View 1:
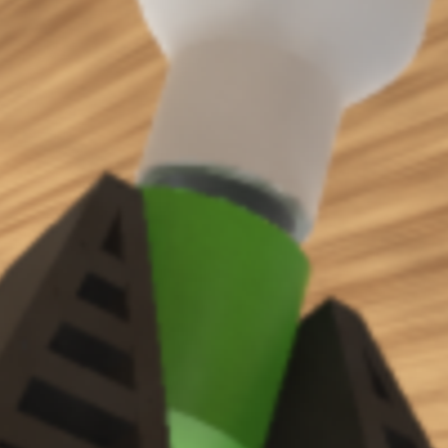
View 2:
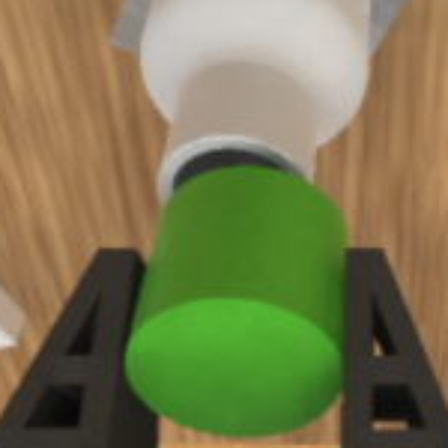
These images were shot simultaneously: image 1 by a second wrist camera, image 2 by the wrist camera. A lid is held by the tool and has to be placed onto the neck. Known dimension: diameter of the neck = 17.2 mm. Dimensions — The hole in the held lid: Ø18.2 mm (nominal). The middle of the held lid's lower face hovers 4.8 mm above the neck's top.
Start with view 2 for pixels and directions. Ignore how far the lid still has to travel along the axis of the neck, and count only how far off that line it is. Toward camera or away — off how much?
1.3 mm away from the camera.

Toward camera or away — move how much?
1.3 mm toward the camera.
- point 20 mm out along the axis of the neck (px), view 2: [213, 337]
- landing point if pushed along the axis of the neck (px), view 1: [213, 195]
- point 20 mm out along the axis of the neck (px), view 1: [167, 408]
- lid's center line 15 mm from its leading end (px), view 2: [239, 342]
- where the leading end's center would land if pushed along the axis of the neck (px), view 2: [258, 207]
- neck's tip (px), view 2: [235, 195]
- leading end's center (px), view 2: [254, 237]
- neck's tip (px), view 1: [221, 211]
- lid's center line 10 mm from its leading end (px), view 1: [168, 341]
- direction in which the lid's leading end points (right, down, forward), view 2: [-0.01, -0.66, 0.75]

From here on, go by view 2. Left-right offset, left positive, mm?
-2.7 mm

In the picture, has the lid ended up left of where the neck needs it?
No
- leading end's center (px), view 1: [200, 241]

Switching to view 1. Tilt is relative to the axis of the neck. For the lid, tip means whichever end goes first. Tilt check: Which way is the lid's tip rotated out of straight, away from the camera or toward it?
The tip is rotated 2° toward the camera.

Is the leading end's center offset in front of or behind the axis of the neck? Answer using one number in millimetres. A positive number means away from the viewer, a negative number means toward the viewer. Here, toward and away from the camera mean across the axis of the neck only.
-2.8

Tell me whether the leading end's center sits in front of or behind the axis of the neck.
in front
